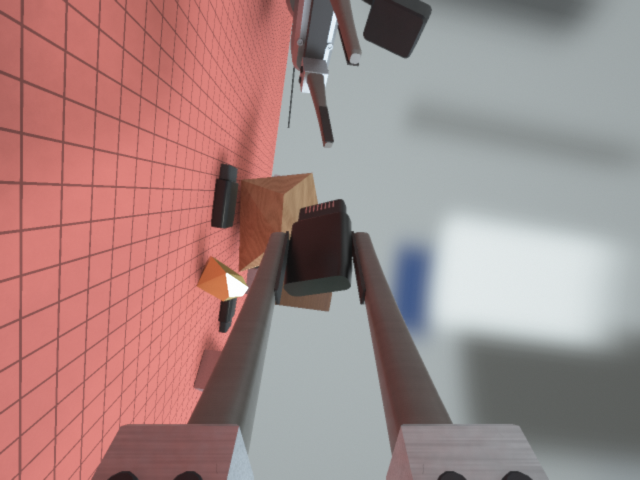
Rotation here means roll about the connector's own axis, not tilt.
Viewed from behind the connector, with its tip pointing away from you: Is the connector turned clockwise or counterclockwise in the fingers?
counterclockwise
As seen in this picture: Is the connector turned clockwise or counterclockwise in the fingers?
counterclockwise
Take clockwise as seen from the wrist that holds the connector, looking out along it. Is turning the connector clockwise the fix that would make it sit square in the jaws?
yes
